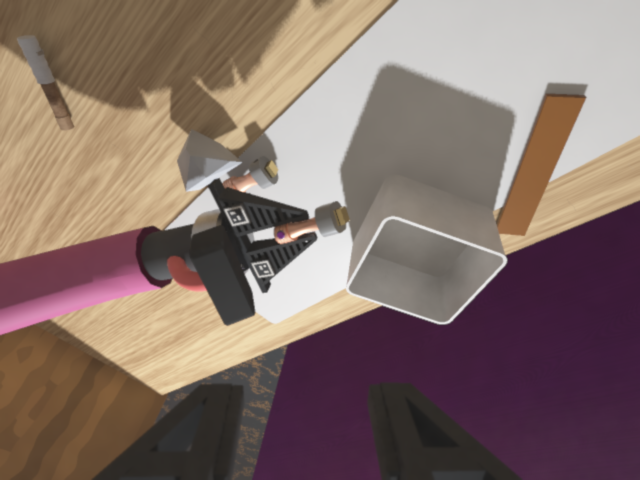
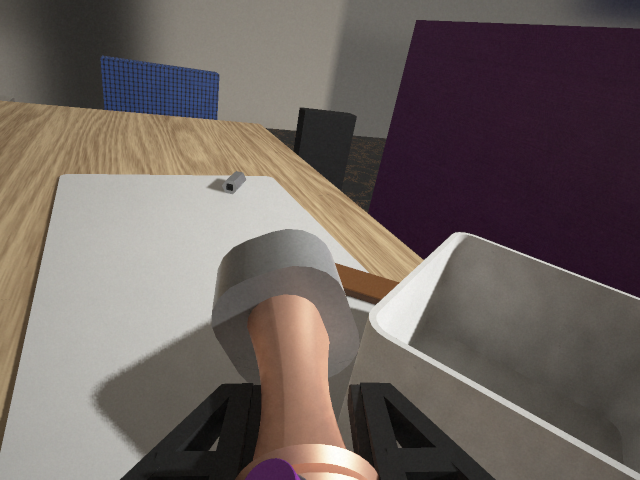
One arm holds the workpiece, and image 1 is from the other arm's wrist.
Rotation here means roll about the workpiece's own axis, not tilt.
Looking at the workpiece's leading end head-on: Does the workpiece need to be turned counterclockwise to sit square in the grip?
Yes
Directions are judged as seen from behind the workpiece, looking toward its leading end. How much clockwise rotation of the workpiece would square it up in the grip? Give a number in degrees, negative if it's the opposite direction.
19
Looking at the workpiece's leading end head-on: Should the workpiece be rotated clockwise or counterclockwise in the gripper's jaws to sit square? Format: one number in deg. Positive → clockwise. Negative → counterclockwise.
-19
